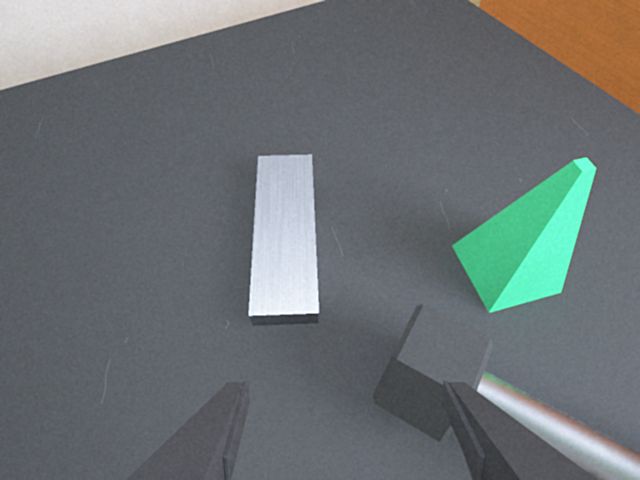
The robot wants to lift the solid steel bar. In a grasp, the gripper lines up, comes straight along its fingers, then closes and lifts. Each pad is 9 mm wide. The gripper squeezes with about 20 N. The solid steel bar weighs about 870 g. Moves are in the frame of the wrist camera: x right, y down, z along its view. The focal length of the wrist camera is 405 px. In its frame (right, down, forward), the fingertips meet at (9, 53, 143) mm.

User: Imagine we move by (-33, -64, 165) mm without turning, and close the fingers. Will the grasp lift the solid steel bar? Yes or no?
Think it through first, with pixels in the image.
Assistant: Open fingertips: (243, 226) and (333, 226)
Their height above the table: 9 mm
Way in: clear.
The fingers overlap it by 19 mm from their tips.
Width at the pads: 44 mm
Once gripped, the pads press on it head-on.
Weight: about 870 g
Center of mass: (285, 231)
The pads can hold that.
Answer: Yes
